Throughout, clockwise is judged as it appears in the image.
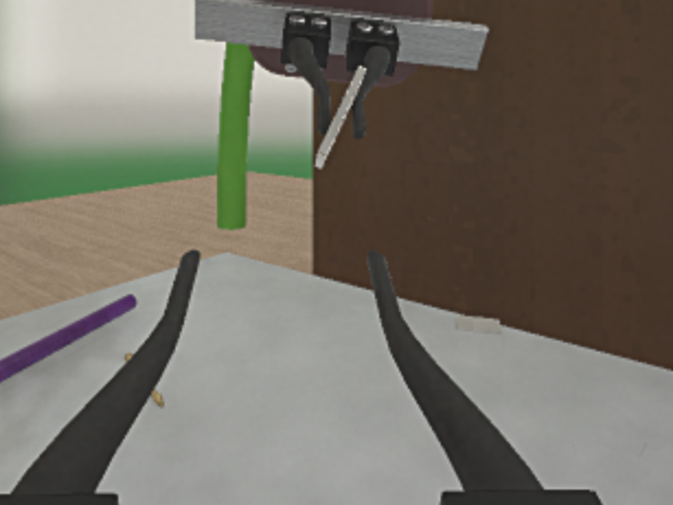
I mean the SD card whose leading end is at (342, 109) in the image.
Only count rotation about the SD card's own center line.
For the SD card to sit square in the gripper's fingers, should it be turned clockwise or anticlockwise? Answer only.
Anticlockwise
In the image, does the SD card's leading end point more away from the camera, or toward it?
Toward
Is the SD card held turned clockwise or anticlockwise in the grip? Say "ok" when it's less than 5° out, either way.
Clockwise
